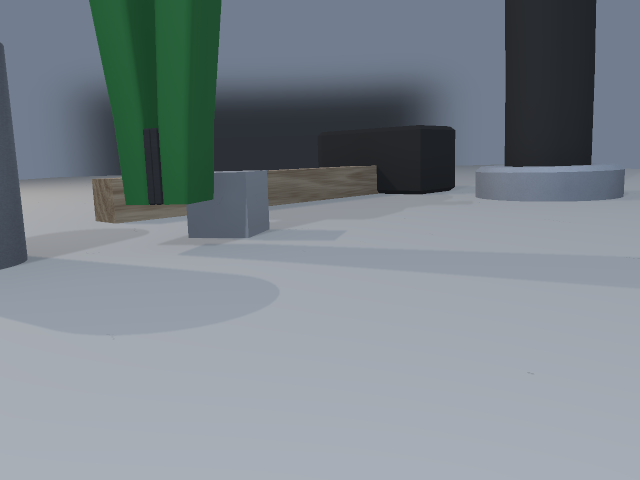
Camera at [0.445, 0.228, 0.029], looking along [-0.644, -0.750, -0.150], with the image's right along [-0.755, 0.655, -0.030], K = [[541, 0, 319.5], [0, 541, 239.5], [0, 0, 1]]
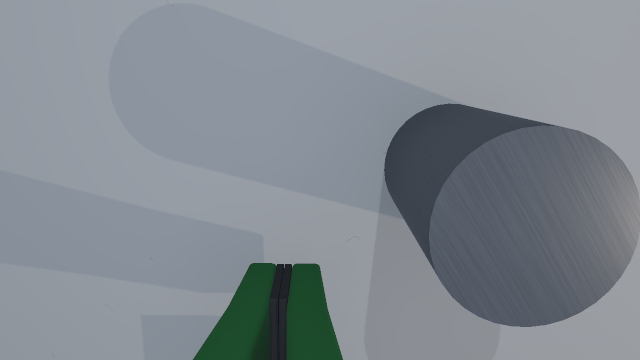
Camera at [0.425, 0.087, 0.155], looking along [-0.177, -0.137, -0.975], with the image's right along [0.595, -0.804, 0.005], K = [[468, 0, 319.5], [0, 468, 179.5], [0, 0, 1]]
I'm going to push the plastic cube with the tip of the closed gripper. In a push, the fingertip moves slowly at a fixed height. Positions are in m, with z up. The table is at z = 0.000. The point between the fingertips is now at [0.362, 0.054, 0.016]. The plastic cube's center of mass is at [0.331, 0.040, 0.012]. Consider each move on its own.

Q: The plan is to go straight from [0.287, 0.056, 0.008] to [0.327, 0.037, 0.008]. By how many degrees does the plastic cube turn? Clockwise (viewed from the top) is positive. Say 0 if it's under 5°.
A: -26

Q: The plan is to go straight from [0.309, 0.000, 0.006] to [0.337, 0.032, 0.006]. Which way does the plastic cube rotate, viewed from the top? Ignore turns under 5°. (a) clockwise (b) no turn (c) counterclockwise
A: c

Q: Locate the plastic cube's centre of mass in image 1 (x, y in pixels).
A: [229, 202]
